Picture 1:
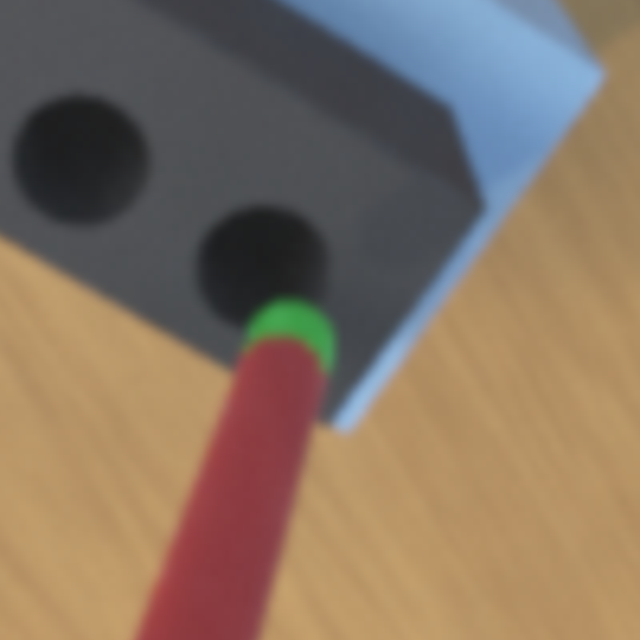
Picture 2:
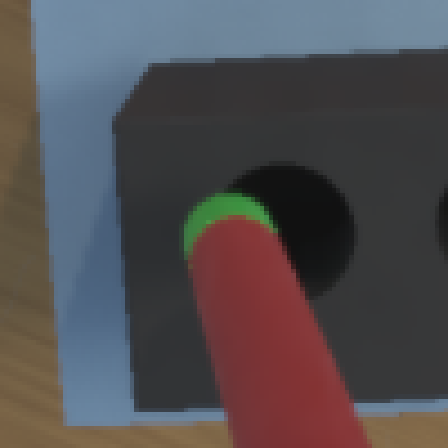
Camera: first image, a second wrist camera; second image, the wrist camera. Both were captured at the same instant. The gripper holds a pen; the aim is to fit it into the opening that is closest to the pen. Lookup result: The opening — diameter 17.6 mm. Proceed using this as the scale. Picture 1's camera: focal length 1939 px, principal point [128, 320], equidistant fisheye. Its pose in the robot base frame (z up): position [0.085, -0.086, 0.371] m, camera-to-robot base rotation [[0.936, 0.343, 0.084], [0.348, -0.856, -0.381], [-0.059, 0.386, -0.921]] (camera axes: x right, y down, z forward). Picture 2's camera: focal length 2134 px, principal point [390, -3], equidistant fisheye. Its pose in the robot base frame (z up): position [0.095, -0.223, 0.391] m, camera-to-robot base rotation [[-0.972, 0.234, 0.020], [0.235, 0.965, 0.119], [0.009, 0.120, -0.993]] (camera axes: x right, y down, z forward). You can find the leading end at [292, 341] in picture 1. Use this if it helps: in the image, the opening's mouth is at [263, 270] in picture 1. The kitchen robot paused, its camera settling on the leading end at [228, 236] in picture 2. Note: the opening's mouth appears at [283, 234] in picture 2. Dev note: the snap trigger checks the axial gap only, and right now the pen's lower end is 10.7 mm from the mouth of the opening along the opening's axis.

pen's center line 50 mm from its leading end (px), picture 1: [240, 505]
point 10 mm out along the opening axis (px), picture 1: [264, 299]
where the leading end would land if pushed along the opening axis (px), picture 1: [290, 308]
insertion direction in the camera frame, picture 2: [-0.01, -0.12, 0.99]

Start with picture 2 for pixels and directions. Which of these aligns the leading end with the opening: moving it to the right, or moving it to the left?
right

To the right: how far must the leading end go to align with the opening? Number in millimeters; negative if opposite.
5.9

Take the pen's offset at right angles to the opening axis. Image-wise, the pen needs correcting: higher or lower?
Lower

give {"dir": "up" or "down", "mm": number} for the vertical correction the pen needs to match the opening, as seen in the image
{"dir": "down", "mm": 2.3}
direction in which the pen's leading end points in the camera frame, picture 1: [0.18, -0.32, 0.93]
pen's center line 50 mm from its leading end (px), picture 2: [268, 353]
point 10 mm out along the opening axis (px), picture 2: [279, 254]
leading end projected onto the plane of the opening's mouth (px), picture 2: [233, 216]

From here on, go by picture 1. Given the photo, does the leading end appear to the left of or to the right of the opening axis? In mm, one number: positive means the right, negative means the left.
3.3

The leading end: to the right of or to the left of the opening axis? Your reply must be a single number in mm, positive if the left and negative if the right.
-3.3

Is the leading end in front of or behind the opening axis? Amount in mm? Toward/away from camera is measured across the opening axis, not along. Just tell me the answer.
behind, 5.4 mm

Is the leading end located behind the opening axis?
yes
